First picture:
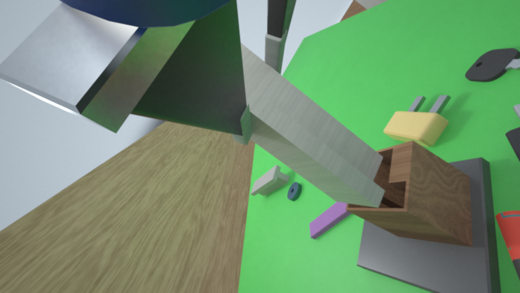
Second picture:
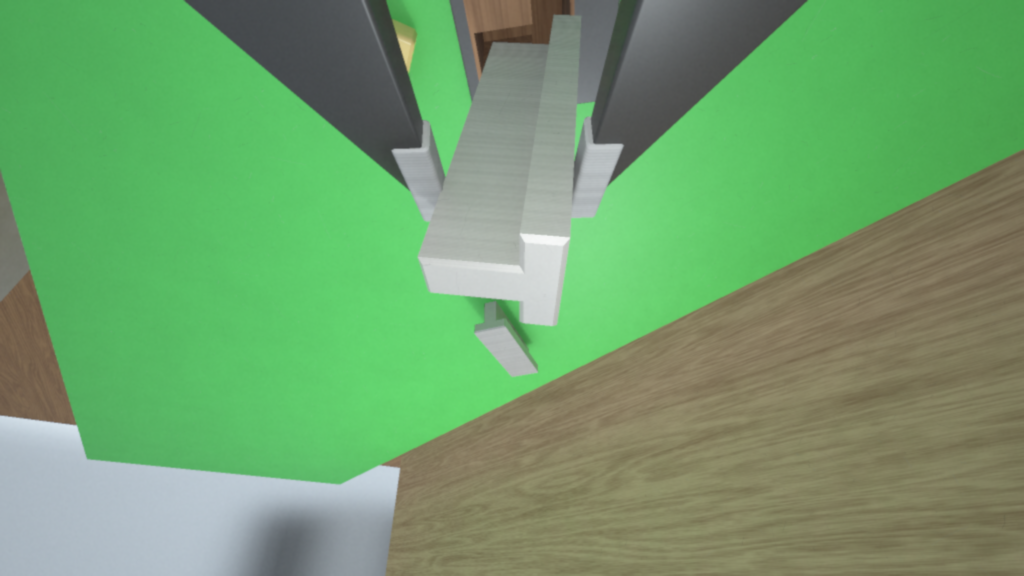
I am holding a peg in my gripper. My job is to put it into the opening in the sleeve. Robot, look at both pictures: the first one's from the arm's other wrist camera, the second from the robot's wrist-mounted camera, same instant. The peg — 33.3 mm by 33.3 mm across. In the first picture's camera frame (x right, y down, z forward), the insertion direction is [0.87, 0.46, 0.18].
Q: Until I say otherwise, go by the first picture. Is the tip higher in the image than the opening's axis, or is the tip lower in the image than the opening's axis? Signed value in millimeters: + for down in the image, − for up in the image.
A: 4.7

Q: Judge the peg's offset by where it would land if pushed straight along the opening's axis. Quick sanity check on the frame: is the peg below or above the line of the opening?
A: Below

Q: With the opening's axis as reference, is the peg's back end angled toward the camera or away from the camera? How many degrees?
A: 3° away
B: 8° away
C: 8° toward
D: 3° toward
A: A

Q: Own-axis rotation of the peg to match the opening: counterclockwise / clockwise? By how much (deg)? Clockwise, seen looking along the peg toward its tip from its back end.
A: counterclockwise, 7°

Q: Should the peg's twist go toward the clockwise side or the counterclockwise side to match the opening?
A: counterclockwise

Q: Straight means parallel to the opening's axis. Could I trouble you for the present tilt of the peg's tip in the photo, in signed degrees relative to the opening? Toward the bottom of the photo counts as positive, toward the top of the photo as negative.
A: +8°

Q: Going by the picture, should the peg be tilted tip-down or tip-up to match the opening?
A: tip-up
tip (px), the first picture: [366, 181]
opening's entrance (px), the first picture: [376, 178]
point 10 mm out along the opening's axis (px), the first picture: [363, 171]
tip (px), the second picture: [534, 60]
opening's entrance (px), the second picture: [524, 50]
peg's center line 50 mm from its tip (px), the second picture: [521, 129]
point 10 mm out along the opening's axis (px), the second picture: [524, 61]
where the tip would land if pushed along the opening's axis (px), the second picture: [534, 55]
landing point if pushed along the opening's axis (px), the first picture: [371, 184]

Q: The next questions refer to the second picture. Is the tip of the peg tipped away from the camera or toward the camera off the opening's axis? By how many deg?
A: away, 1°

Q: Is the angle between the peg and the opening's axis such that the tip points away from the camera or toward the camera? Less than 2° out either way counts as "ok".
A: ok

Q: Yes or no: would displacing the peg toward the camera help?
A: Yes

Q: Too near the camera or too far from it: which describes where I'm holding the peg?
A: Too far from it.
